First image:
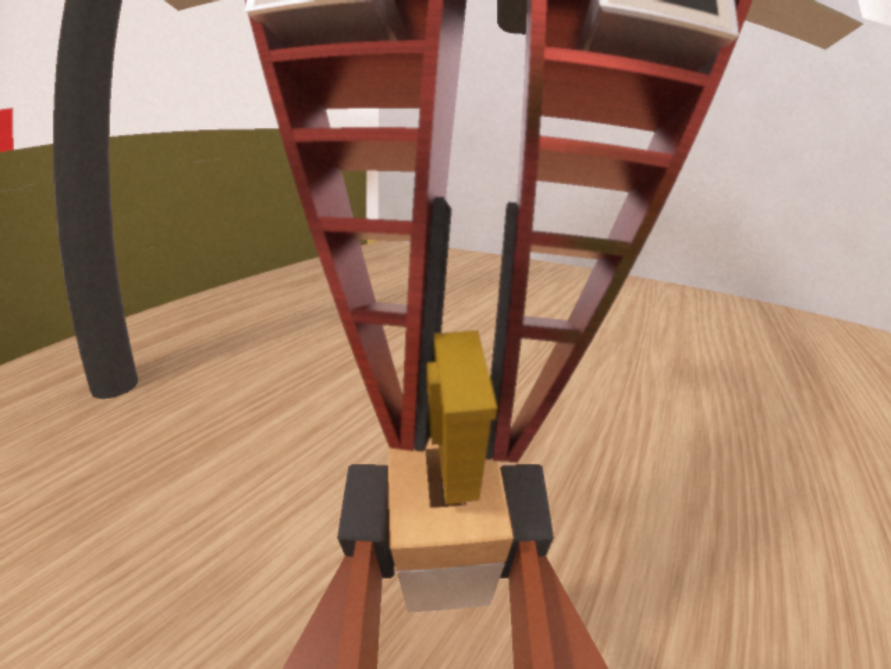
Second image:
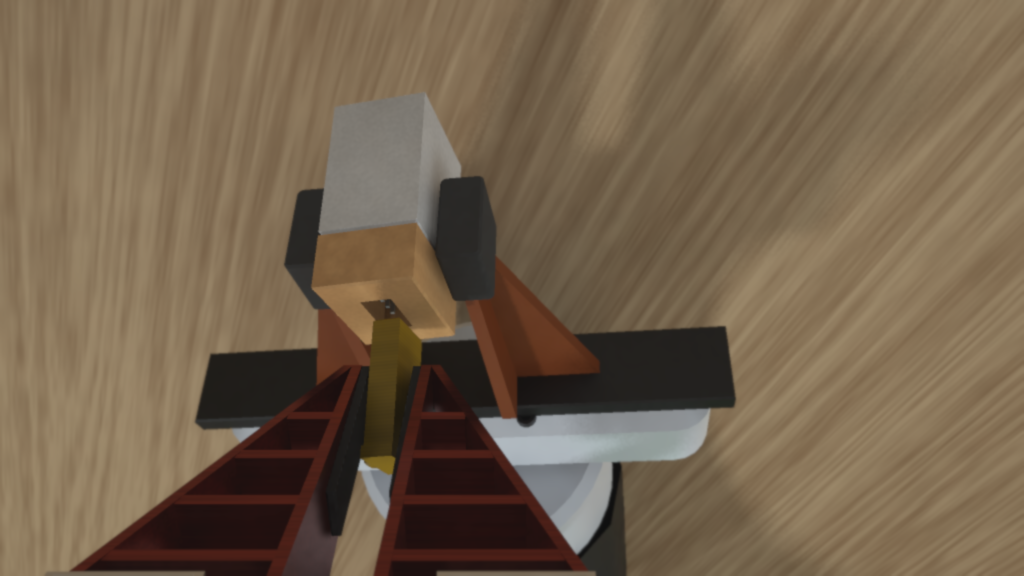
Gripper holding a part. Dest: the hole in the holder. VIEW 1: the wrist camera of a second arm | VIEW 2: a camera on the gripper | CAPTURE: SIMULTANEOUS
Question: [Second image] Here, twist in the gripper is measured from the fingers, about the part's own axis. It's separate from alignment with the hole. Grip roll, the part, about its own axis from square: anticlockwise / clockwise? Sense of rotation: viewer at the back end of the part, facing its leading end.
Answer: anticlockwise
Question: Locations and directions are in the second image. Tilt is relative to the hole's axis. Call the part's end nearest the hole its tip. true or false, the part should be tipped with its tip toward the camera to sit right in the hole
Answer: false
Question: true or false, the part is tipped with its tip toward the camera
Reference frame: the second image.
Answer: true
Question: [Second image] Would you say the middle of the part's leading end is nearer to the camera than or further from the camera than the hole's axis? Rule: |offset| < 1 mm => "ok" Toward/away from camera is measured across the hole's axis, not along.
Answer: ok
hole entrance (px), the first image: [445, 476]
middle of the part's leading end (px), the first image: [457, 473]
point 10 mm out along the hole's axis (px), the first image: [445, 440]
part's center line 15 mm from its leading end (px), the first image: [460, 416]
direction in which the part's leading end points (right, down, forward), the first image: [0.00, 0.72, 0.70]
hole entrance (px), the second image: [386, 314]
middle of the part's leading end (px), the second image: [398, 329]
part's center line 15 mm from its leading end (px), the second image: [393, 411]
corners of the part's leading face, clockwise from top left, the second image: [373, 319], [400, 316], [421, 339], [396, 341]
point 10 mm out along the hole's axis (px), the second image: [382, 366]
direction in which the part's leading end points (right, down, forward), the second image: [0.00, -0.90, 0.43]
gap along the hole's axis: 2.6 mm
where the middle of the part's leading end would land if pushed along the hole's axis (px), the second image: [399, 316]
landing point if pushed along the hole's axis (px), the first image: [457, 481]
